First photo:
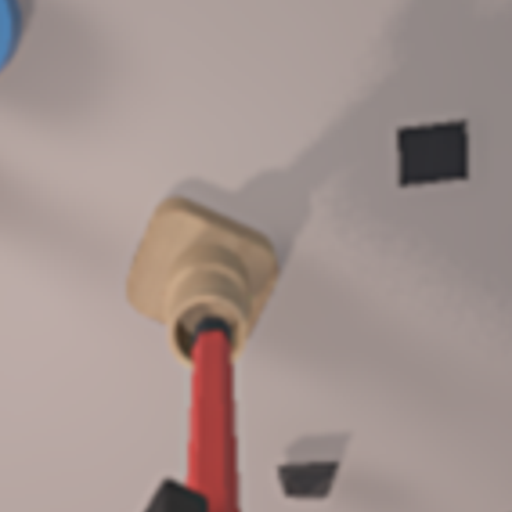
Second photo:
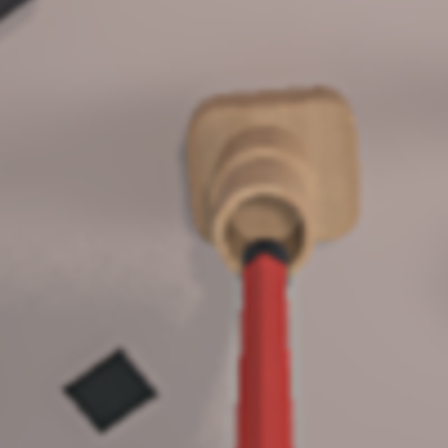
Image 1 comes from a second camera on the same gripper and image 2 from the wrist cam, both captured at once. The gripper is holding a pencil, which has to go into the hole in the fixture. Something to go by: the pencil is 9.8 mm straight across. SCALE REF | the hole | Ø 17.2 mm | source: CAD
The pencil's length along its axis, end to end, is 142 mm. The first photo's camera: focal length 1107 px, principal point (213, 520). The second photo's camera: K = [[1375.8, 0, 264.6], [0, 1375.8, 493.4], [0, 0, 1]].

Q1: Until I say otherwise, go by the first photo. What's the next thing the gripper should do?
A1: Move the pencil 2.7 mm away from the viewer. Then slide it straight in.
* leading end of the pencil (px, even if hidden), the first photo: (212, 331)
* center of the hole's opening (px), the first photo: (207, 334)
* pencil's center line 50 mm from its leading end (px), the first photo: (212, 400)
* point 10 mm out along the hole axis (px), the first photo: (207, 346)
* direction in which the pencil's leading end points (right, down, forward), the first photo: [0.00, -0.45, 0.89]
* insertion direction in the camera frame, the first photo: [0.00, -0.45, 0.89]
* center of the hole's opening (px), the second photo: (264, 235)
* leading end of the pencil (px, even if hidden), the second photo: (265, 258)
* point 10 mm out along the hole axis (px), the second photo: (264, 249)
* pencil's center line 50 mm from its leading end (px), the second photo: (265, 342)
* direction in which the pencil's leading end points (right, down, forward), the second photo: [0.00, -0.45, 0.89]
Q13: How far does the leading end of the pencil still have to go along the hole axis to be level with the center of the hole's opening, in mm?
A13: Can't tell exactly from this far: about 0 to 29 mm. A closer look would help.
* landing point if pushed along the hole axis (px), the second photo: (265, 249)
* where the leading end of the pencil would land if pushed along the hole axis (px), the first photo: (212, 324)
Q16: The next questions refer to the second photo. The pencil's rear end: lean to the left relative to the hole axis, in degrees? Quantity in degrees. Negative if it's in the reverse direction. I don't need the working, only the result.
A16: 0
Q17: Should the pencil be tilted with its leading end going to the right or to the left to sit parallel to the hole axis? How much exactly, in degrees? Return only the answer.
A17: 0°
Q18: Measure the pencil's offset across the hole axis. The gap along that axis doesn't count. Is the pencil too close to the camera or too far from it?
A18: Too far
